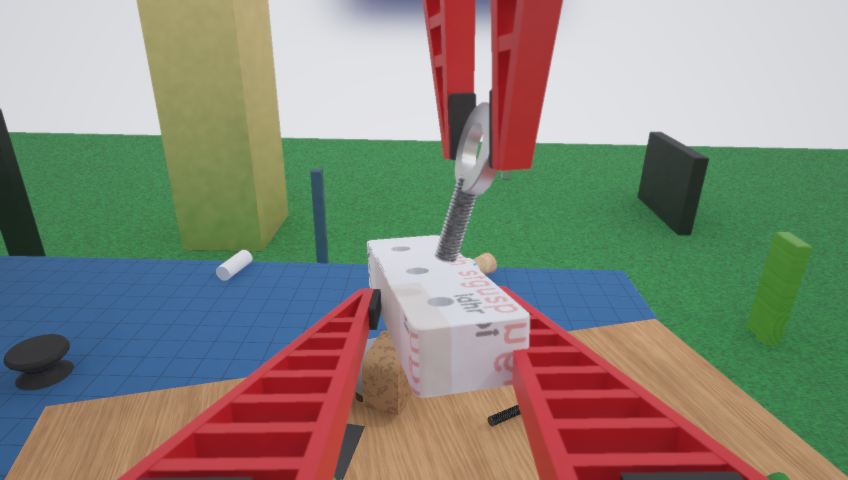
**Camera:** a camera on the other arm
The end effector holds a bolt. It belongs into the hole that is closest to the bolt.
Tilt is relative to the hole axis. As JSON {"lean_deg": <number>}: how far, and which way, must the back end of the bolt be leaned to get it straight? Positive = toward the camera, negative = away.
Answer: {"lean_deg": -5}
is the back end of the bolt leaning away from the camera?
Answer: no
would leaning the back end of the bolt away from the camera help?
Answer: yes
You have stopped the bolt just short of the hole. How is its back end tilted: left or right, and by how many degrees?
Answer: Right, 17°
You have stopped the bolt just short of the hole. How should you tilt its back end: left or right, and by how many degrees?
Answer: Left, 17°
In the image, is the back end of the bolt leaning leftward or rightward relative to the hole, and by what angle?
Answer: Rightward, 17°
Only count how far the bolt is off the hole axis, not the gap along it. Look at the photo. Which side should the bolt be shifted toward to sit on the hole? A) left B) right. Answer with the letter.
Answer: A
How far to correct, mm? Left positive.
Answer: 1.3 mm
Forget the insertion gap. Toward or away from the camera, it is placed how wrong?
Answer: Too far away from the camera
